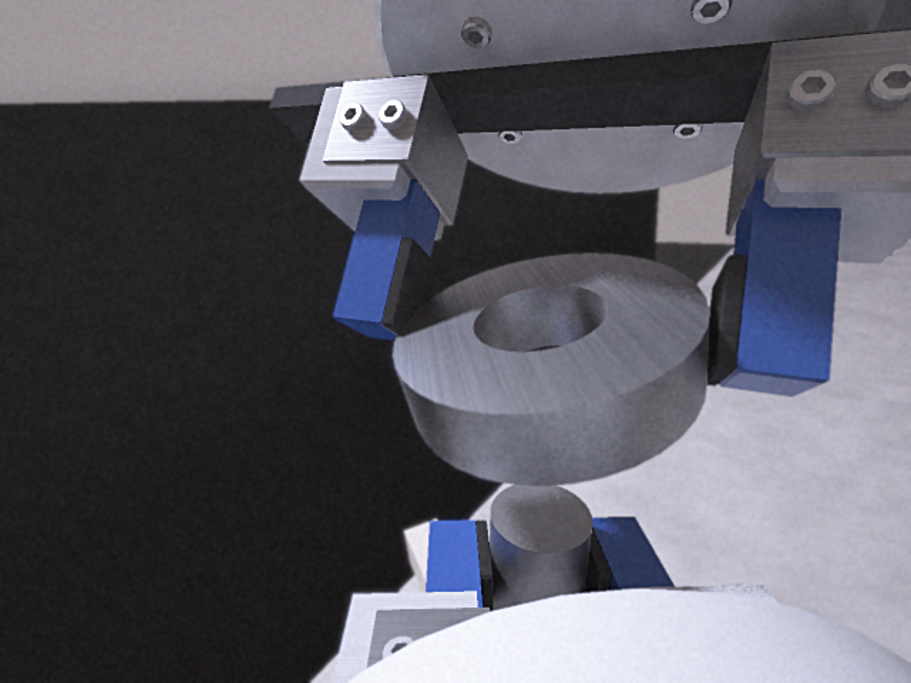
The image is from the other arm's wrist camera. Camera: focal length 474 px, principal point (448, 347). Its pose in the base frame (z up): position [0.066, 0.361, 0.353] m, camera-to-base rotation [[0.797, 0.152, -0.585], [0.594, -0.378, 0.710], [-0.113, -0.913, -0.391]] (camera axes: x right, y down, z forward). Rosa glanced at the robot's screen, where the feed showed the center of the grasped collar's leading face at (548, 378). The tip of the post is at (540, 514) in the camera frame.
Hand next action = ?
Swing the grasped collar's rear end 11° to the right and 11° away from the viewer, pivoting on its leading end. Move the grasped collar 0.7 mm toward the viewer. Then slide it straight on.
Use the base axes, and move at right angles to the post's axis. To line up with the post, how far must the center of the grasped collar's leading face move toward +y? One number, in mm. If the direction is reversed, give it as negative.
-0.6
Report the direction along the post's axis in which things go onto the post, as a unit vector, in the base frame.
[-0.06, -0.07, -1.00]
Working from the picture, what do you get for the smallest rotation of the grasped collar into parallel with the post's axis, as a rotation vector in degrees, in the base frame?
[-14, 5, 1]
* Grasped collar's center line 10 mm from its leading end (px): (539, 327)
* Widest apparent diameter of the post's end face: 103 px
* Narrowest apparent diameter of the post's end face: 70 px
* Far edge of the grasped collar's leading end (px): (549, 312)
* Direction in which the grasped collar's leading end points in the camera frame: [0.24, 0.84, 0.49]
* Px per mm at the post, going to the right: 5.5
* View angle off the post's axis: 49°
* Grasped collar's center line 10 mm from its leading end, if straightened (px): (552, 321)
